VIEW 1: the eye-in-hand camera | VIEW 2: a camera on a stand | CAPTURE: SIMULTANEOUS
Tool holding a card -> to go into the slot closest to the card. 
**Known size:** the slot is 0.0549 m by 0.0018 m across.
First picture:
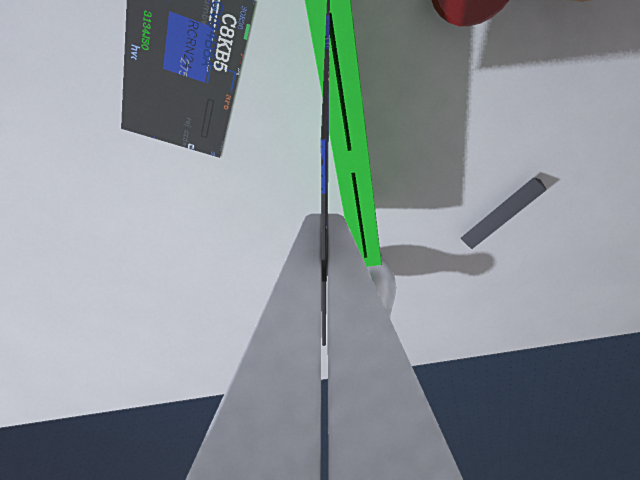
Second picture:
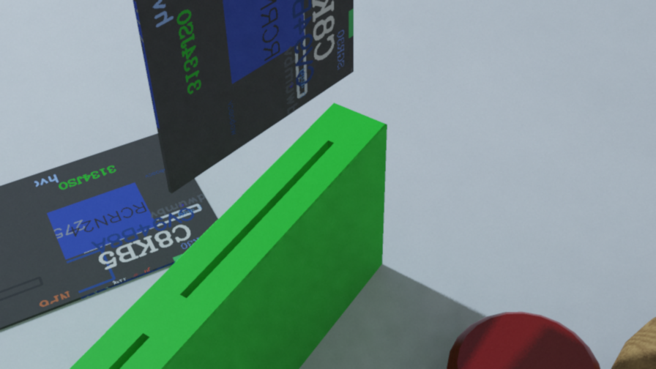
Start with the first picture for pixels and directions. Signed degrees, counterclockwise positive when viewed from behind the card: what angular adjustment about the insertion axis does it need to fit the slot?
+10

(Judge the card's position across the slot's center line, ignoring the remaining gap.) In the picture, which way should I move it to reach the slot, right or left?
right

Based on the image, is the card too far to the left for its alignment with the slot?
Yes

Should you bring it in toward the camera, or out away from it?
Out away from it

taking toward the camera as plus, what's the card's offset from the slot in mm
+8.2 mm

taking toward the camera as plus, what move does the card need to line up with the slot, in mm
-8.2 mm
